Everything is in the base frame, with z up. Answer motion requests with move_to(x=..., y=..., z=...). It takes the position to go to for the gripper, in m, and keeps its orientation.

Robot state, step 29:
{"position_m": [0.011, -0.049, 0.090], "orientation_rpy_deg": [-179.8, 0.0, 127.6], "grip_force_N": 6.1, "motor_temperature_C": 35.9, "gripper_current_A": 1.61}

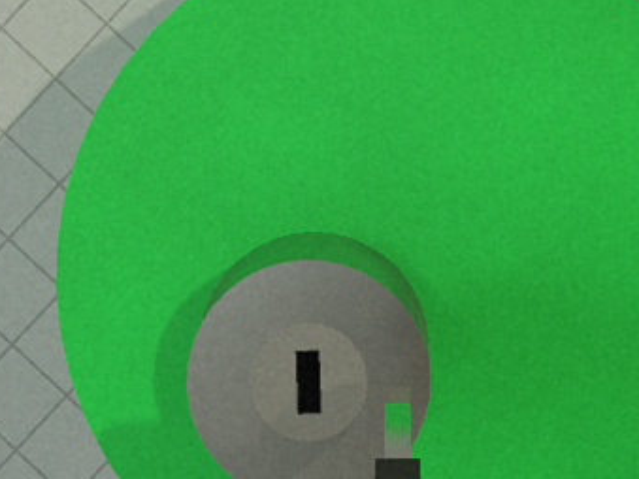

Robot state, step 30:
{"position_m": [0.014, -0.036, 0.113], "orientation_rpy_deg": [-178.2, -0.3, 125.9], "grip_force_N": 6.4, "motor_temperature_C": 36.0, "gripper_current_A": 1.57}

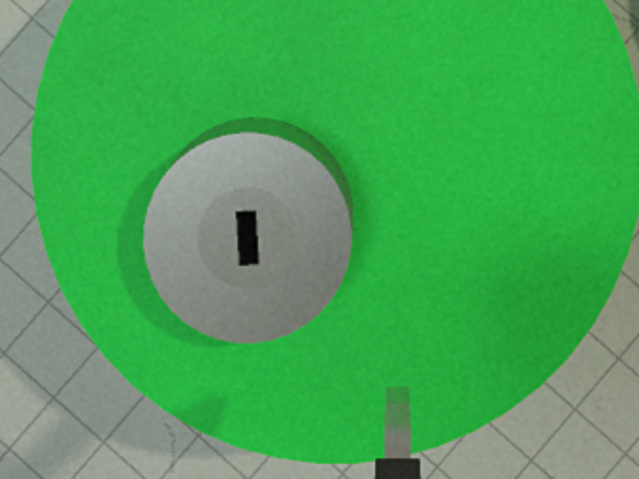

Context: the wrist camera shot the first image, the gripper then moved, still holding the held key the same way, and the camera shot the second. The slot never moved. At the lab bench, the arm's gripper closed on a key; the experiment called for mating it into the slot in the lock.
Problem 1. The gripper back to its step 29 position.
move_to(x=0.011, y=-0.049, z=0.090)

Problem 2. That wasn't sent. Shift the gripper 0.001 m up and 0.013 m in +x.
move_to(x=0.027, y=-0.036, z=0.114)
